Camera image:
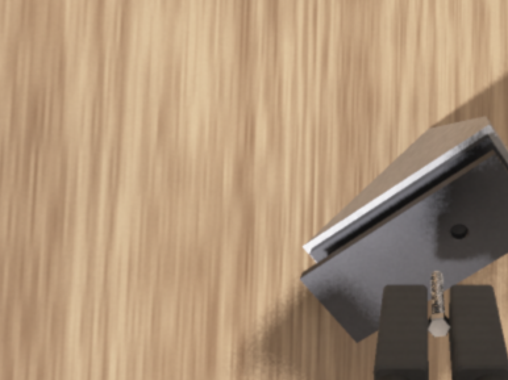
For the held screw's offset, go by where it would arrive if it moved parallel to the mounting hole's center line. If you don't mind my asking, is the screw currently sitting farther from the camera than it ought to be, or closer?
farther
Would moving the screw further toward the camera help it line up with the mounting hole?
Yes
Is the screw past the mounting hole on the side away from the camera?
Yes
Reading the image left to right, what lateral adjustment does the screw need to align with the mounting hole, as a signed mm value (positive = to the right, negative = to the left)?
+6.7 mm
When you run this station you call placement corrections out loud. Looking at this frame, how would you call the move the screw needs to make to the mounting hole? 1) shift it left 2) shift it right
2
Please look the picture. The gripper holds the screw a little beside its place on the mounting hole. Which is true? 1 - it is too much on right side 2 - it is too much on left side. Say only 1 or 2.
2
